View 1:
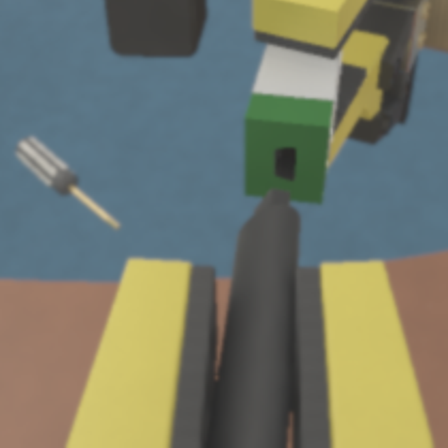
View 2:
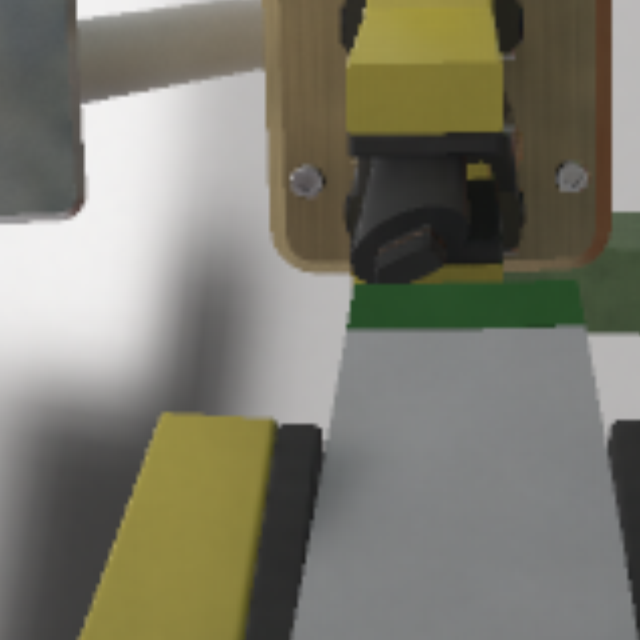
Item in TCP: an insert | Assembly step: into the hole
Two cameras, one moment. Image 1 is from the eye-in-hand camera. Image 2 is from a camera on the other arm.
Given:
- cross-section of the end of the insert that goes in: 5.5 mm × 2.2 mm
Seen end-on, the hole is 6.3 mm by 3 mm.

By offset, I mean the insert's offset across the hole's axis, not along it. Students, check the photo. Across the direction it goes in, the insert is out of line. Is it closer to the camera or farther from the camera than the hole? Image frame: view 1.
Closer
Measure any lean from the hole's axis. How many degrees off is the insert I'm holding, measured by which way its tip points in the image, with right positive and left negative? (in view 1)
-5.9°
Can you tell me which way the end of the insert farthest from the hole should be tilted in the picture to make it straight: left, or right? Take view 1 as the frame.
Left
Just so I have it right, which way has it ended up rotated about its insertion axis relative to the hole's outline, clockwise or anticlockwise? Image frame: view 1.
Clockwise
